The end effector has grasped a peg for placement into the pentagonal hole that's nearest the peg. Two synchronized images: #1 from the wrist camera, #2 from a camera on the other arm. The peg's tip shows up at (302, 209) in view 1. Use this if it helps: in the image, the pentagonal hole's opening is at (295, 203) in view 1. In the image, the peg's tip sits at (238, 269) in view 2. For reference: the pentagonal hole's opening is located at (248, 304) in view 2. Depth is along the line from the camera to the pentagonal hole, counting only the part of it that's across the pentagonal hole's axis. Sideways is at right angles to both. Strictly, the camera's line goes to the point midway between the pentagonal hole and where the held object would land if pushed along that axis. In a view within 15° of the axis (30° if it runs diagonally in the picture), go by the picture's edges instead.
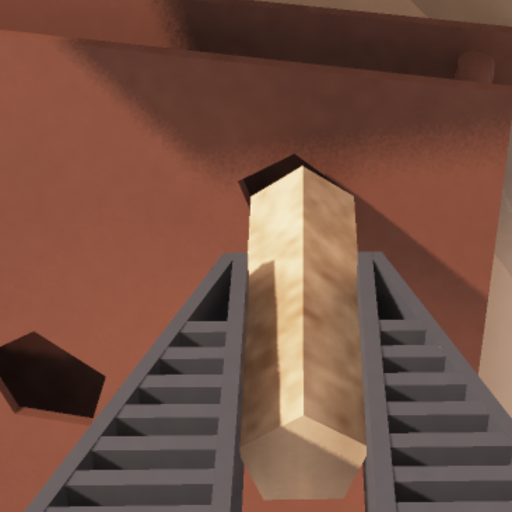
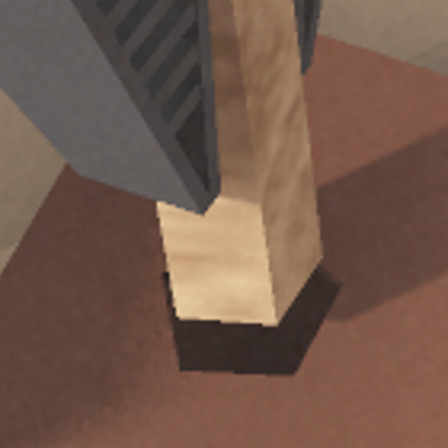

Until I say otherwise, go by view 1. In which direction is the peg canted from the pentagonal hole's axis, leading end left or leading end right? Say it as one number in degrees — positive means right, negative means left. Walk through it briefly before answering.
Leading end at (302, 209)
30 mm back along its center line: (303, 374)
If it were straight, that would be at (246, 374)
The difference has a component of 53.7 px right
At about 8.98 px/mm, that's 53.7 / 8.98 = 6.0 mm
Its back end leans asin(6.0 / 30) = 12° that way, so its leading end points left
So: -12
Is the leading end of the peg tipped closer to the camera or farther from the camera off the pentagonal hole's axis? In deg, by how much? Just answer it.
4° farther
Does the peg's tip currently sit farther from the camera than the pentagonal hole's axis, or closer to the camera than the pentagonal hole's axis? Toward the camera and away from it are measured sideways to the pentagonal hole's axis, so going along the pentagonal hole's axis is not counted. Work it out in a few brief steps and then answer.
View 1: leading end at (302, 209), pentagonal hole at (295, 203)
View 2: leading end at (238, 269), pentagonal hole at (248, 304)
Let g be the gap along the axis, d the offset away from view 1's camera, and s the offset to the right in view 1
s ≈ 1.2 mm
In view 1 it looks 0.4 mm out along the axis: 0.64 g + 0.77 d = 0.4
In view 2 it looks 3.0 mm out along the axis: 0.52 g - 0.73 d + 0.44 s = 3.0
Solving: g = 2.5 mm, d = -1.6 mm
So: Closer
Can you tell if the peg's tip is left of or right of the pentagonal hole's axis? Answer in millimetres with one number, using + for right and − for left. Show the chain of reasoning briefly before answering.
Leading end at (302, 209), pentagonal hole at (295, 203)
Gap along the axis ≈ 2.5 mm
Pushed straight in, it lands at (306, 198)
Its miss has a component of 9.2 px right
Scale that way ≈ 7.38 px/mm
Offset = 9.2 / 7.38 = 1.2 mm
So: +1.2
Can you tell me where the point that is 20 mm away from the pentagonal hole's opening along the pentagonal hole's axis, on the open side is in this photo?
(259, 303)
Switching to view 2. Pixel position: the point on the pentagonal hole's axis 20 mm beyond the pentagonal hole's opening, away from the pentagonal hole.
(202, 181)
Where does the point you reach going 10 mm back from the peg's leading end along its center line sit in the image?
(226, 189)
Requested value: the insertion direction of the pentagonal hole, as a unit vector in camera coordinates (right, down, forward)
[0.00, 0.43, 0.90]
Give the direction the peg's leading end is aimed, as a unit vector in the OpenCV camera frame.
[-0.06, 0.61, 0.79]
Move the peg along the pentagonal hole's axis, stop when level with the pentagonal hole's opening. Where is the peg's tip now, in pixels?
(244, 284)
